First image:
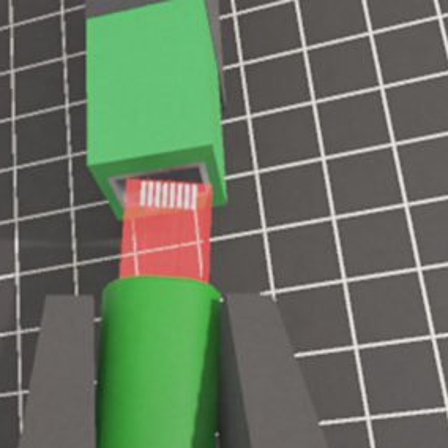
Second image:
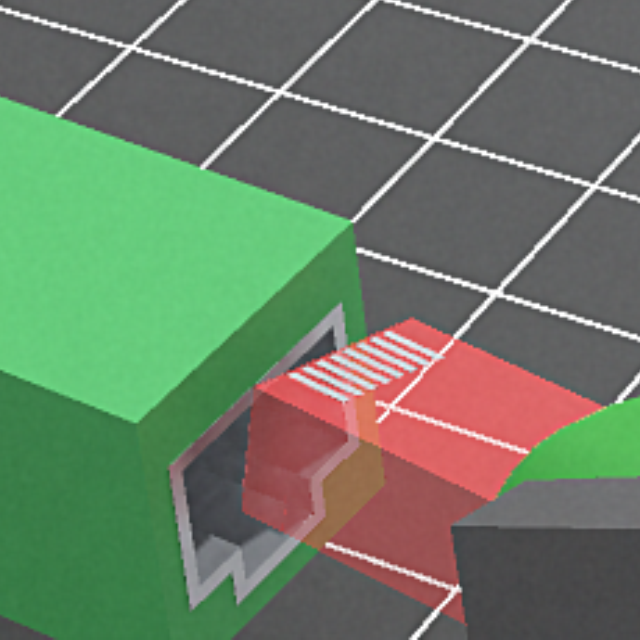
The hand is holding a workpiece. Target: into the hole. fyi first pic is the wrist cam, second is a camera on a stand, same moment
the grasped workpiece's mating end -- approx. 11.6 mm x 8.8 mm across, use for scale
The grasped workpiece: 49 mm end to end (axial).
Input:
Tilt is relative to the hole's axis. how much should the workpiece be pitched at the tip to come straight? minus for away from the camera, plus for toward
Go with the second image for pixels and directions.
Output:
+3°
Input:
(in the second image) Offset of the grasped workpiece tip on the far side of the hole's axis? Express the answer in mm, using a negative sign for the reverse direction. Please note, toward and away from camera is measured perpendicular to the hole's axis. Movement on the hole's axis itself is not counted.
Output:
-1.2
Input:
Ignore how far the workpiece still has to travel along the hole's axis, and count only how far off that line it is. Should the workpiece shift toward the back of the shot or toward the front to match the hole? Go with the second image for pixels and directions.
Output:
Toward the back
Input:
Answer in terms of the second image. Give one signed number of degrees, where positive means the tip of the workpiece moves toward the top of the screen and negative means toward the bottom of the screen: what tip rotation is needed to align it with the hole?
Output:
-4
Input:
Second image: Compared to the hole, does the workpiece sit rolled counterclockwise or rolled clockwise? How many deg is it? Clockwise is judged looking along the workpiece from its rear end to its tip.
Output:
17° clockwise
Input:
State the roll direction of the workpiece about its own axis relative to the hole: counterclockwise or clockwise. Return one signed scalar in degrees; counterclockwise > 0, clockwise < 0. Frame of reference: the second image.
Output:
-17
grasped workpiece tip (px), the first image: [166, 192]
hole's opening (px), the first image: [160, 185]
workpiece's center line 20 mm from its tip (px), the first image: [160, 327]
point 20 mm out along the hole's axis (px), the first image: [166, 314]
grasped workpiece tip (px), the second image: [324, 411]
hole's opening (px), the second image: [266, 455]
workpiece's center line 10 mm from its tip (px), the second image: [484, 489]
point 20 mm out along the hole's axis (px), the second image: [611, 589]
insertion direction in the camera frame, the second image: [-0.82, -0.24, 0.52]
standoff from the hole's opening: 2.9 mm
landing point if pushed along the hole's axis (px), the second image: [276, 393]
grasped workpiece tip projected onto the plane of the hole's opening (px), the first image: [166, 174]
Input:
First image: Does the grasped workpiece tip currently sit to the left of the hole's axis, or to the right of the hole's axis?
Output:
right
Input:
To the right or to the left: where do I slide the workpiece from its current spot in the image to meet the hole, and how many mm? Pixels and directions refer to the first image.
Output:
To the left, 0.8 mm
